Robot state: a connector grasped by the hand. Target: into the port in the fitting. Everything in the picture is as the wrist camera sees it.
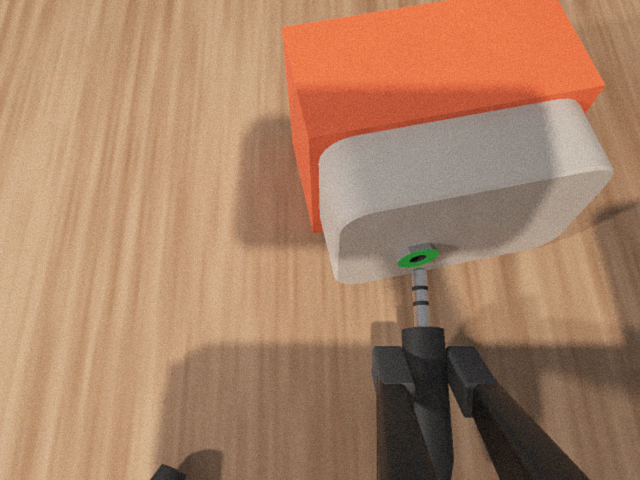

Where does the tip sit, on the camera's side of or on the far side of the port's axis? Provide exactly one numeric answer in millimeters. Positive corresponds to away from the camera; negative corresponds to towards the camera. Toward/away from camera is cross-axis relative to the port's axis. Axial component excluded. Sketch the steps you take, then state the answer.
Tip at (418, 269), port at (418, 258)
Gap along the axis ≈ 4.0 mm
Pushed straight in, it lands at (413, 253)
Its miss has a component of 5.7 px towards the camera
Scale that way ≈ 1.46 px/mm
Offset = 5.7 / 1.46 = 3.9 mm
=> -3.9
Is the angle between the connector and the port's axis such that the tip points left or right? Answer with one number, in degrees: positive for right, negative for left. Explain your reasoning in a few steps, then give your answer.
Tip at (418, 269)
30 mm back along its center line: (427, 405)
If it were straight, that would be at (459, 400)
The difference has a component of 32.3 px left
At about 4.81 px/mm, that's 32.3 / 4.81 = 6.7 mm
Its rear end leans asin(6.7 / 30) = 13° that way, so its tip points right
=> 13
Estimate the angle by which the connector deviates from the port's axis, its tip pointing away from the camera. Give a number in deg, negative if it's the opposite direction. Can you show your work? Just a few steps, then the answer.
If it were straight, the connector would be seen about 71° from end-on
It's seen about 74° from end-on
Its rear end leans 74 - 71 = 3° away from the camera, so its tip points towards the camera
=> -3
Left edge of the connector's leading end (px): (413, 269)
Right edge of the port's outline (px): (426, 256)
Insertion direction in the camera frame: [-0.20, -0.89, 0.42]
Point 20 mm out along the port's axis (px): (443, 338)
